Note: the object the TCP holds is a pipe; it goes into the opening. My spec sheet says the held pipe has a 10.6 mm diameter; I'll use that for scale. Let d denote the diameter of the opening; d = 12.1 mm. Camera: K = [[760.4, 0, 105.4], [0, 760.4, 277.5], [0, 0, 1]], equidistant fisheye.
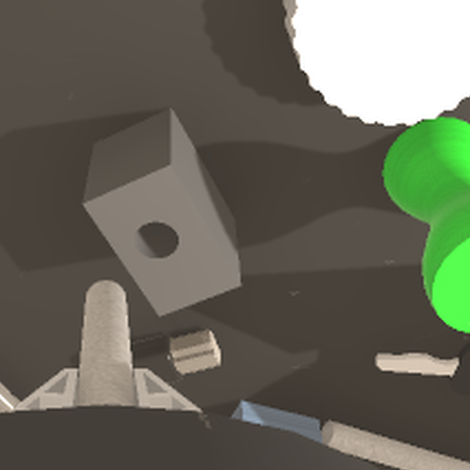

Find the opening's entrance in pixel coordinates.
(156, 240)
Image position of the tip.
(105, 299)
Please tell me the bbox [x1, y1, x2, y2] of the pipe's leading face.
[86, 280, 125, 318]
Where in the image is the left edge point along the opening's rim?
(134, 238)
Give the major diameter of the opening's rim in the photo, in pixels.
45 px
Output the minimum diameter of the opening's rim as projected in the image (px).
36 px
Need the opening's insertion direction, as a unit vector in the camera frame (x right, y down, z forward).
[0.08, -0.62, 0.78]
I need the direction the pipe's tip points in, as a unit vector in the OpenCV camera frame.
[0.00, -0.25, 0.97]
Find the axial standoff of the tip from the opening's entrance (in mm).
13.0 mm
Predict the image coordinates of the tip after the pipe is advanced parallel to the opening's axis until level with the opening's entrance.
(109, 269)
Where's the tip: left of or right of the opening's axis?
Left
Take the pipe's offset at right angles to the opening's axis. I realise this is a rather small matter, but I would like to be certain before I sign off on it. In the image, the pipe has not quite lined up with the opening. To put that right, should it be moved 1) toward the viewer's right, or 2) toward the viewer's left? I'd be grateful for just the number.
1
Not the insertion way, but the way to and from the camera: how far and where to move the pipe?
11.3 mm closer to the camera
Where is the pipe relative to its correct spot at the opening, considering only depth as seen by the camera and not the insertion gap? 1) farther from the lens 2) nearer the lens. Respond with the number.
1
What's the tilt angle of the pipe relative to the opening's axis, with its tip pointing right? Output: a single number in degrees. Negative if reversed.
-3
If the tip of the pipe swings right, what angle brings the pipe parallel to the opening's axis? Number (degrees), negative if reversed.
3
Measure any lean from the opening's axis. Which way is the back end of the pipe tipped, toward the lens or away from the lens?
Toward the lens
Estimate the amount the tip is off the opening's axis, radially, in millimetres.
16.5 mm
